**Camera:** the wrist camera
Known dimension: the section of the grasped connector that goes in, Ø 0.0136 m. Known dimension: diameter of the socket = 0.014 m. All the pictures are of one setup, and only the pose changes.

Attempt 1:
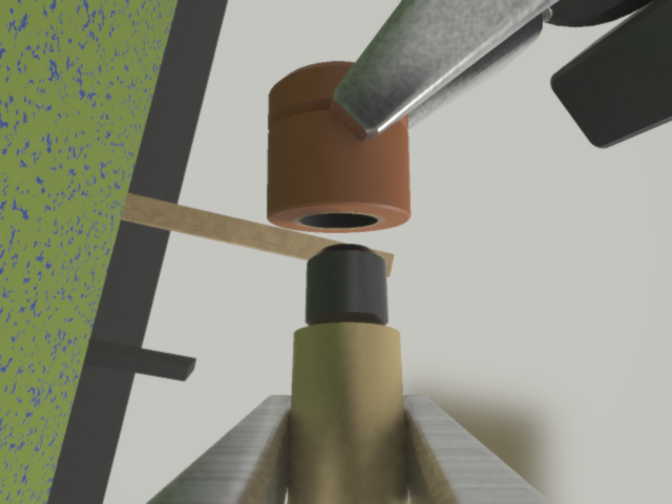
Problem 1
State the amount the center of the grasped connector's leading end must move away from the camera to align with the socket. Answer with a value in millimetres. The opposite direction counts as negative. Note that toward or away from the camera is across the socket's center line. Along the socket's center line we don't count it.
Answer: 1
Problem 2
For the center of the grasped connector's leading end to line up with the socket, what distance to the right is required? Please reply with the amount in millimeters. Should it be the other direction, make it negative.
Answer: -1
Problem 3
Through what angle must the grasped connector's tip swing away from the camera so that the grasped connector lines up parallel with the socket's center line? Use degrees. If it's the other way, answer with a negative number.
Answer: -15

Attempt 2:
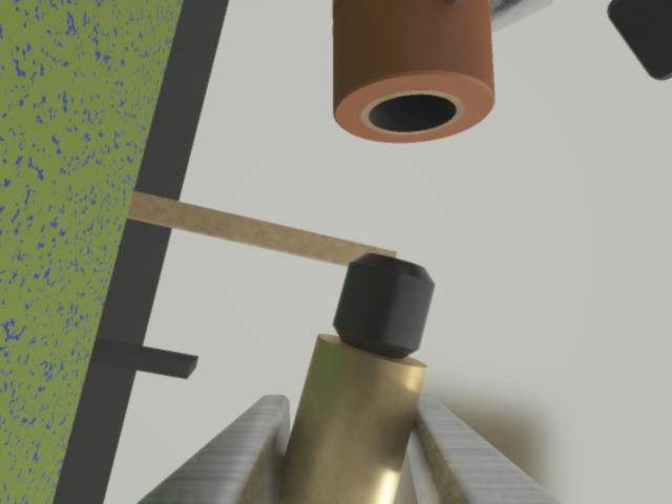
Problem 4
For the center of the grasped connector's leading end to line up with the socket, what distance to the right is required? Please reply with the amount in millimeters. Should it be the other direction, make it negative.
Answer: 3
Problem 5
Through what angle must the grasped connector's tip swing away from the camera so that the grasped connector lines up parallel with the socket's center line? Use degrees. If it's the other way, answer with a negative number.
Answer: 0

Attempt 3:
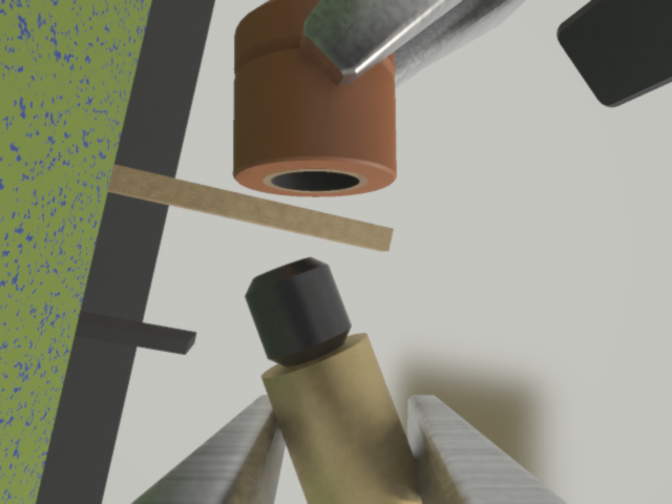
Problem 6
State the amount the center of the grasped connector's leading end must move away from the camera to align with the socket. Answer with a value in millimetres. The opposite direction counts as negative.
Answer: 1
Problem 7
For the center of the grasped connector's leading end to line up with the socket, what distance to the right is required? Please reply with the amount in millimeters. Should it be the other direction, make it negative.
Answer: 5
